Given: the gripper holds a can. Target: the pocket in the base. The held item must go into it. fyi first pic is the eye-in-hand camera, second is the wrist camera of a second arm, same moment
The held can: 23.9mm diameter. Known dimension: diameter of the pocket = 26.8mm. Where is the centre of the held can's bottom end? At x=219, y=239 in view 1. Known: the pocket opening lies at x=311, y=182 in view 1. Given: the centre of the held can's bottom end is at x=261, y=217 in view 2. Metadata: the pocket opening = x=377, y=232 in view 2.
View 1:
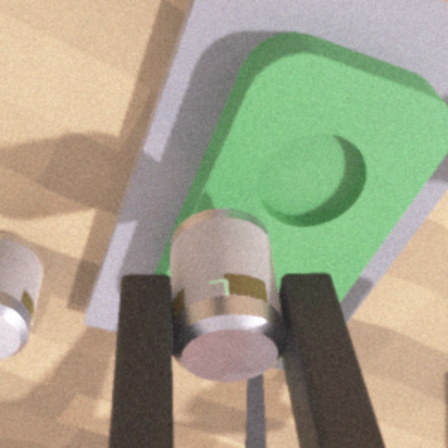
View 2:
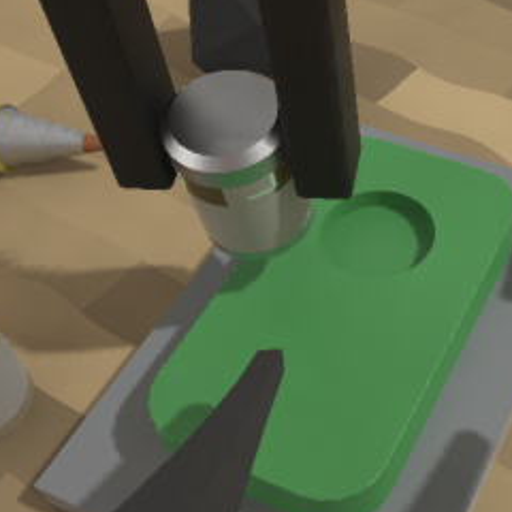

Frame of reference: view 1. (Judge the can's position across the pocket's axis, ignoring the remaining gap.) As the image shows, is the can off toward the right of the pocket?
No
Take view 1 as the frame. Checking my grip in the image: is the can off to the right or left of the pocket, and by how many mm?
Left, 24.7 mm
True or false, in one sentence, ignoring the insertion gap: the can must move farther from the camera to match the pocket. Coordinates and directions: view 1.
False, it must not move farther from the camera.
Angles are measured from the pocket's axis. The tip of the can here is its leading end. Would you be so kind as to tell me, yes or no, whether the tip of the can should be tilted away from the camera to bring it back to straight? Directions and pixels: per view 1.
Yes
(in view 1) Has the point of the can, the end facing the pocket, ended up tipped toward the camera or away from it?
Toward the camera
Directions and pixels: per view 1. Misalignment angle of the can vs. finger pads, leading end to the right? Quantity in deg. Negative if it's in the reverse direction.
0
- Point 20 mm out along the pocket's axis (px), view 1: x=327, y=230
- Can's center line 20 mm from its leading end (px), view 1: x=224, y=303
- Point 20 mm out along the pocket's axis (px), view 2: x=371, y=170
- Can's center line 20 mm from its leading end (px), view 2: x=240, y=160
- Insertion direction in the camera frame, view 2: [0.02, 0.60, 0.80]
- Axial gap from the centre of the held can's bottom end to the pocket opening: 12.2 mm
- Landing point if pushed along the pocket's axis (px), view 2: x=270, y=253
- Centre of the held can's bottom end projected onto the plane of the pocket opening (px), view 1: x=216, y=210
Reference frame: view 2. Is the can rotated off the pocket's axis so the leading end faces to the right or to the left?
Right
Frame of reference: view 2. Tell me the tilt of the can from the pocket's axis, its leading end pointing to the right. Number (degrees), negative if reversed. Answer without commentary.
3
